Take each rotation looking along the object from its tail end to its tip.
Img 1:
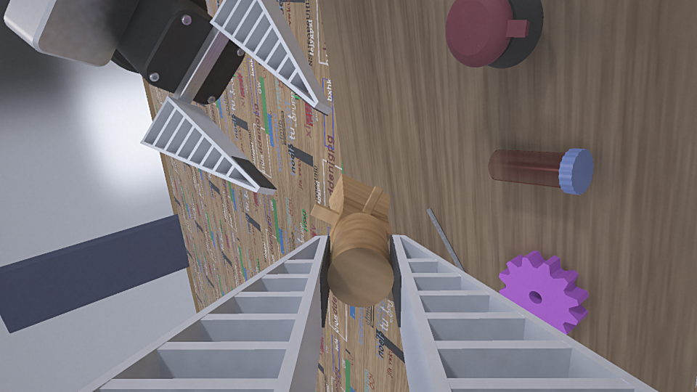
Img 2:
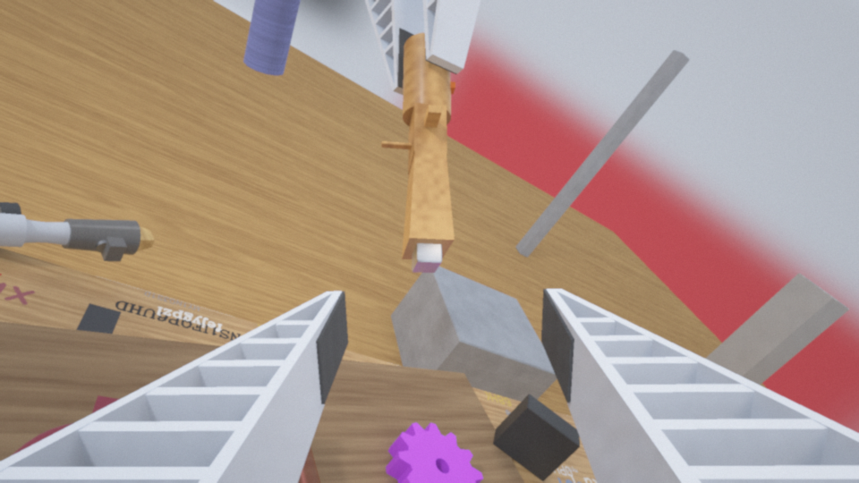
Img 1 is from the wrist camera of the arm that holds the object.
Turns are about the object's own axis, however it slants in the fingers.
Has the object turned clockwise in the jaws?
Yes
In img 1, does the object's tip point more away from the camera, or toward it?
Away
